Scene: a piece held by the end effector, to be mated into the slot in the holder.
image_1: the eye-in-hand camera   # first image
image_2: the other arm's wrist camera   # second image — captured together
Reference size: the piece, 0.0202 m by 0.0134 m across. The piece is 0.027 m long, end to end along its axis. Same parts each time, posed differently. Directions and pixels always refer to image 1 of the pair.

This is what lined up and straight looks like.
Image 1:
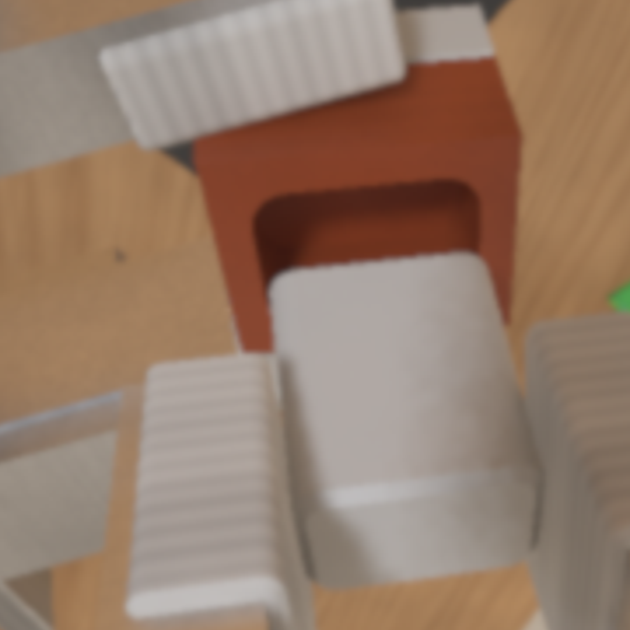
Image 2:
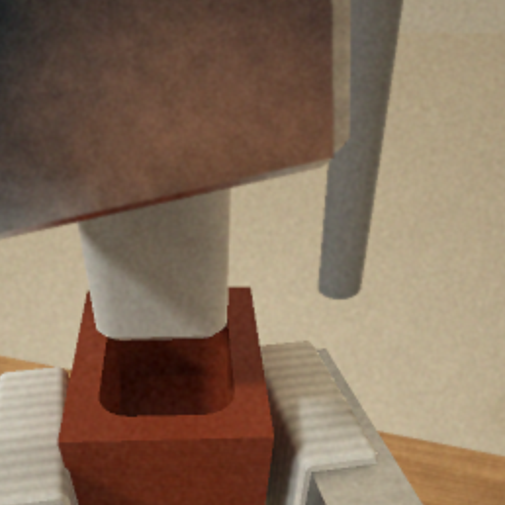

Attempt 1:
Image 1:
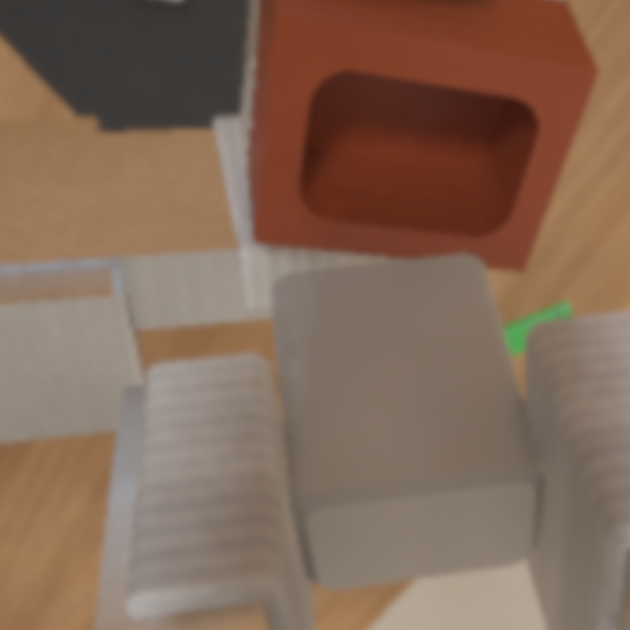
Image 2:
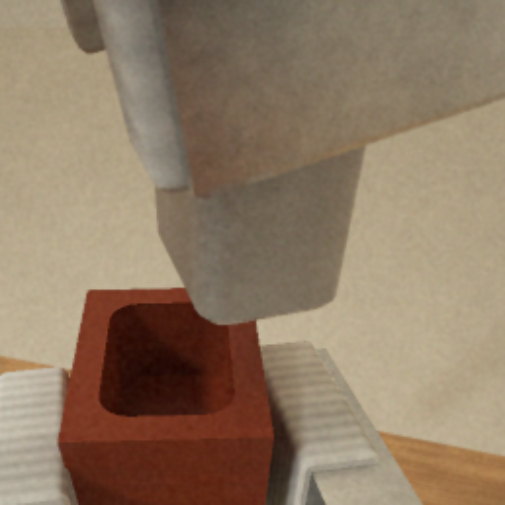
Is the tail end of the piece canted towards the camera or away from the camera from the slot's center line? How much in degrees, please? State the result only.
0 degrees

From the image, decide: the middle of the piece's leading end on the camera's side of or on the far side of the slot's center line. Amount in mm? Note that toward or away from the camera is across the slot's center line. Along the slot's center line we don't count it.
far side, 6.1 mm
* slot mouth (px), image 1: (418, 161)
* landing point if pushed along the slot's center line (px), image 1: (365, 227)

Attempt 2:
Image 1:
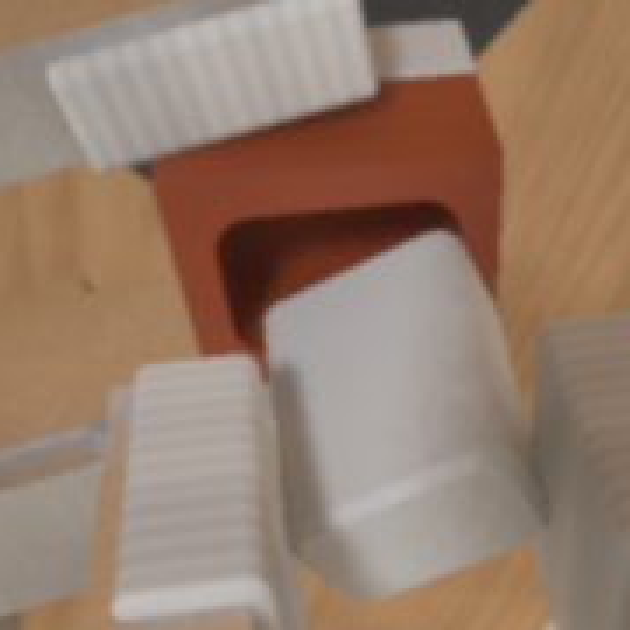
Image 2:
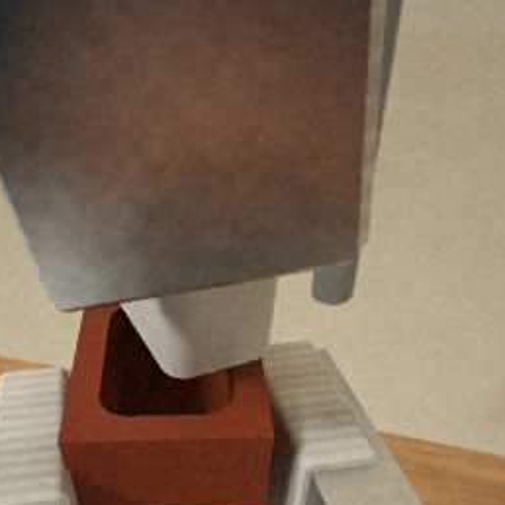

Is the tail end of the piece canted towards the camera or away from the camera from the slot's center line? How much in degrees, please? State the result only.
away, 2 degrees

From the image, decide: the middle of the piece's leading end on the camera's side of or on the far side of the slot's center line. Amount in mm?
far side, 3.0 mm
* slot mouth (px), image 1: (344, 281)
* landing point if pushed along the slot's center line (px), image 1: (379, 301)

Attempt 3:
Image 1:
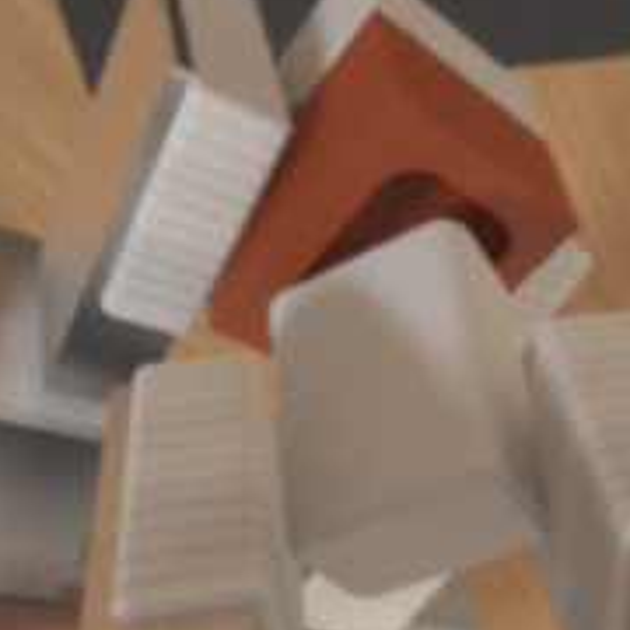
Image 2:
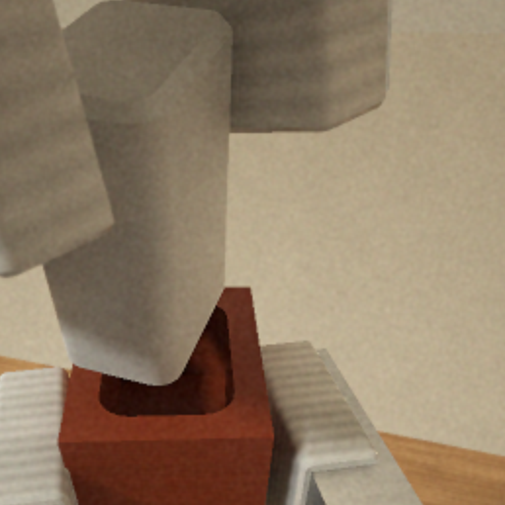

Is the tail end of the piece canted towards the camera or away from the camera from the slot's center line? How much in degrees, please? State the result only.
away, 4 degrees

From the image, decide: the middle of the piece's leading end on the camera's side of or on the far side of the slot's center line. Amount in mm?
camera's side, 1.7 mm
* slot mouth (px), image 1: (393, 279)
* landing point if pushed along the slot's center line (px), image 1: (382, 267)
